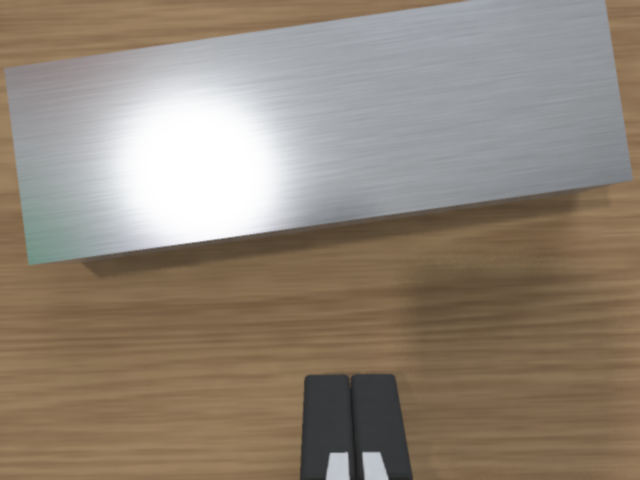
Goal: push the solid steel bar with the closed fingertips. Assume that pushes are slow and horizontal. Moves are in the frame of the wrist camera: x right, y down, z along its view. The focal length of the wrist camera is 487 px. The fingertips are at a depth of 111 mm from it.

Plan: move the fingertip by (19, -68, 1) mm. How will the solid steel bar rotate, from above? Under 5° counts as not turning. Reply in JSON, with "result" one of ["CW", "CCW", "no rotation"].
{"result": "CCW"}
